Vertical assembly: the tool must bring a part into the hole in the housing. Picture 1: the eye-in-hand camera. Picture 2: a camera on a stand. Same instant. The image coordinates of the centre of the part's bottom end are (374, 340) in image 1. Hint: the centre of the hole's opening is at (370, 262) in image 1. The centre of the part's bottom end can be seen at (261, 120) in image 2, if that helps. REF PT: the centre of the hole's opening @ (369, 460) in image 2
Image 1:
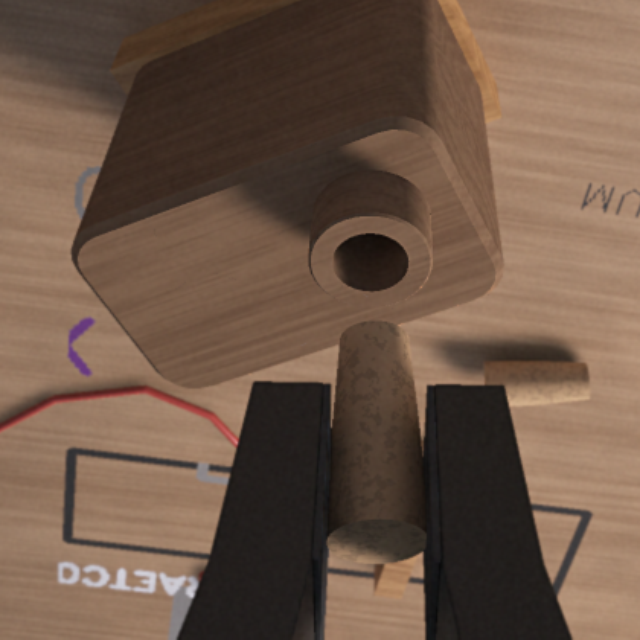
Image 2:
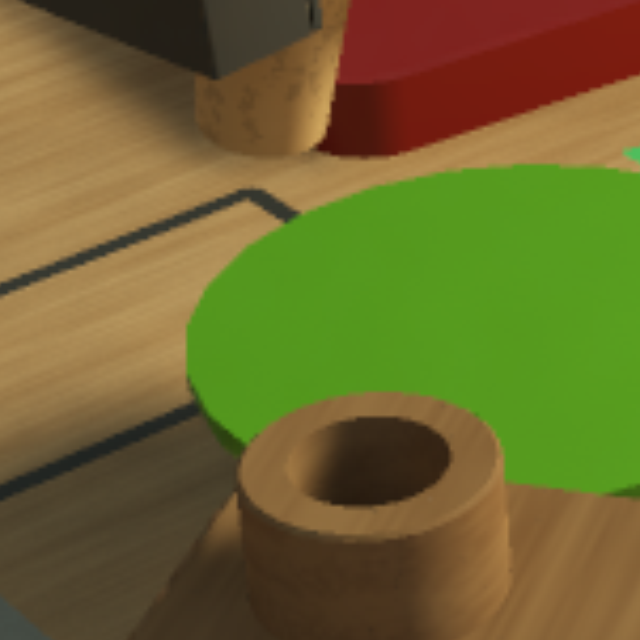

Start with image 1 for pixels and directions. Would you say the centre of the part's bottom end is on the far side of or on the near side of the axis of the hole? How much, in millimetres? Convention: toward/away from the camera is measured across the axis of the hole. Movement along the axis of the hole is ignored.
Near side, 8.9 mm

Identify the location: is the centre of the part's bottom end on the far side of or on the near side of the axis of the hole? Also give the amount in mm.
Near side, 8.9 mm

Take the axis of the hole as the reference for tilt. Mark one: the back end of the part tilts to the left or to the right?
right

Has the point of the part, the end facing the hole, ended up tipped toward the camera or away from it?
Toward the camera
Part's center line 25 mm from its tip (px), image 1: (377, 524)
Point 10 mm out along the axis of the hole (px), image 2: (358, 346)
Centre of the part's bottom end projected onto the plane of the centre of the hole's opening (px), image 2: (293, 415)
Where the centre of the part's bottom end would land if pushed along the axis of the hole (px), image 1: (376, 219)

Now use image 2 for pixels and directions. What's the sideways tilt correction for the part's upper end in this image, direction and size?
Left, 9°

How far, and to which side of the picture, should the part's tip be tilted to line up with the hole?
9° to the right

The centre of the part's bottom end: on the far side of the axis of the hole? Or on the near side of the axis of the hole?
Far side
